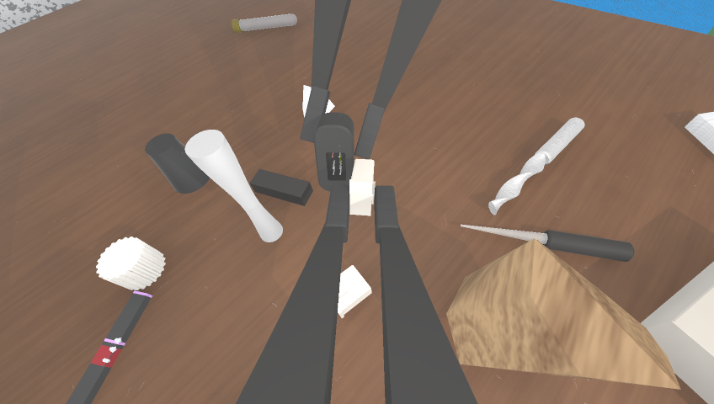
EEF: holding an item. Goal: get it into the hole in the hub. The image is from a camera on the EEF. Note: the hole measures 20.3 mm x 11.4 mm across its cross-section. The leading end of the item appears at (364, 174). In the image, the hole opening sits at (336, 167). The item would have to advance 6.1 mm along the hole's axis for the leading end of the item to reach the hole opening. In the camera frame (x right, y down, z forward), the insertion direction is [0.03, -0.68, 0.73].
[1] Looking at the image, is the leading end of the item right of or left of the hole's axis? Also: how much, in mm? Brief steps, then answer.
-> Leading end at (364, 174), hole at (336, 167)
Gap along the axis ≈ 6.1 mm
Pushed straight in, it lands at (364, 167)
Its miss has a component of 28.0 px right
Scale that way ≈ 1.67 px/mm
Offset = 28.0 / 1.67 = 16.8 mm
=> right, 16.8 mm
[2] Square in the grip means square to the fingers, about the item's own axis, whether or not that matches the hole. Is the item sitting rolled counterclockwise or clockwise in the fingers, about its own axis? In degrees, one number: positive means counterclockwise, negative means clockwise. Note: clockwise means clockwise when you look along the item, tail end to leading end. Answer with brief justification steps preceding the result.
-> Across its leading end, its midline runs from (354, 173) to (373, 174)
Square in the fingers, that would run from (354, 173) to (373, 174)
So it's rolled about 0°
=> 0
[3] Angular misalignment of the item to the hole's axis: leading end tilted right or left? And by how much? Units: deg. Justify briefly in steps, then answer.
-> Leading end at (364, 174)
20 mm back along its center line: (361, 194)
If it were straight, that would be at (363, 196)
The difference has a component of 2.9 px left
At about 1.88 px/mm, that's 2.9 / 1.88 = 1.5 mm
Its tail end leans asin(1.5 / 20) = 4° that way, so its leading end points right
=> right, 4°
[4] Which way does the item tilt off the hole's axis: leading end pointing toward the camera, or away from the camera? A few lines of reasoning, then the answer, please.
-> Leading end at (364, 174)
20 mm back along its center line: (361, 194)
If it were straight, that would be at (363, 196)
The difference has a component of 2.2 px toward the camera
At about 1.43 px/mm, that's 2.2 / 1.43 = 1.5 mm
Its tail end leans asin(1.5 / 20) = 4° that way, so its leading end points away from the camera
=> away
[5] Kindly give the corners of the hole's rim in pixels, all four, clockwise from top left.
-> (325, 152), (345, 152), (346, 180), (327, 180)
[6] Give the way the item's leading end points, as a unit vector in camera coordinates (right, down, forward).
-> [0.10, -0.62, 0.78]
